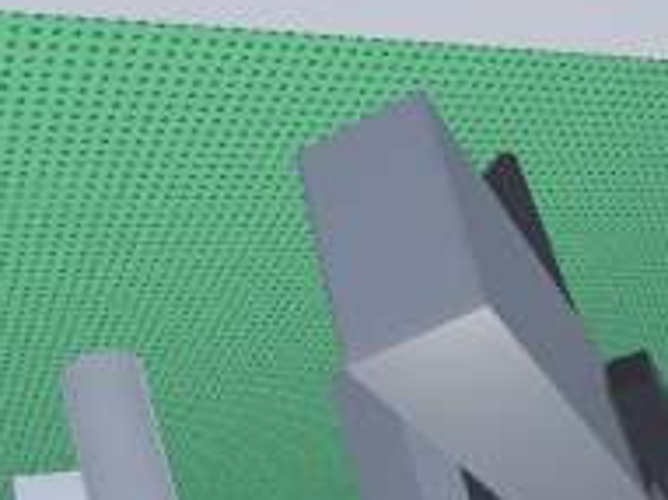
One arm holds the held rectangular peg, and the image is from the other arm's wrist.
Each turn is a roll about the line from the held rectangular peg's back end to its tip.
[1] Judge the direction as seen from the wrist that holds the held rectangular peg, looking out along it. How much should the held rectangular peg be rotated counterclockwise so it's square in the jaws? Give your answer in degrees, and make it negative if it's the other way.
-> +3.9

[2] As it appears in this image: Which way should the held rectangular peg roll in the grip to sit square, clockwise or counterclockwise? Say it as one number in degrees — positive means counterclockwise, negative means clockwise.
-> -3.9
